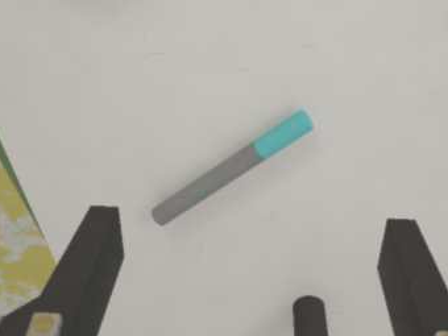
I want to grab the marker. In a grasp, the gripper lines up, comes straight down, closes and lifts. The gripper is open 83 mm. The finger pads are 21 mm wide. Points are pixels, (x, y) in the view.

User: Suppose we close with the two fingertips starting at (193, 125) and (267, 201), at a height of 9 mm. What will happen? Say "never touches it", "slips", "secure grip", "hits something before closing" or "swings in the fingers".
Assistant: secure grip
